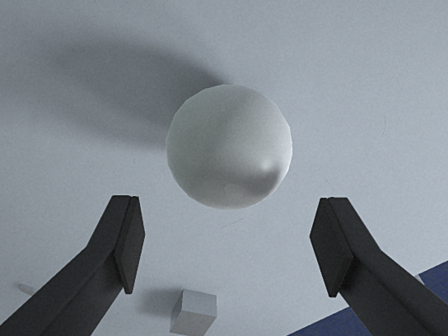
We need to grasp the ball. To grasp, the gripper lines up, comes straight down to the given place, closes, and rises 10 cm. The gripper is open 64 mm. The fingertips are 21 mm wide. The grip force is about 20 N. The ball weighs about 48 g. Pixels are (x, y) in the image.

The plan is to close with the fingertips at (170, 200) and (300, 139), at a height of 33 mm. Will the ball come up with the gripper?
Yes
